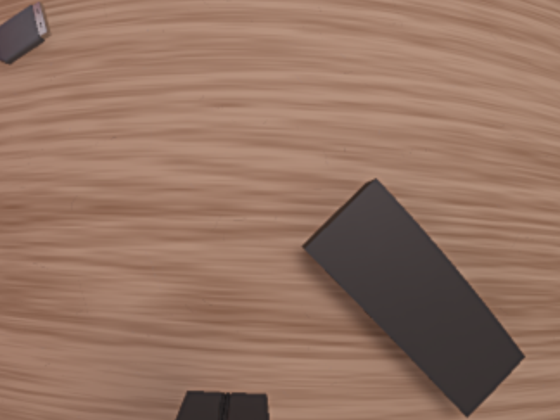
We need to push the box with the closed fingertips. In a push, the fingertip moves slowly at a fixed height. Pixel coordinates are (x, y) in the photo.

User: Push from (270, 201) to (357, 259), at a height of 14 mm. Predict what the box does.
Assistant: It slides along with almost no turn.
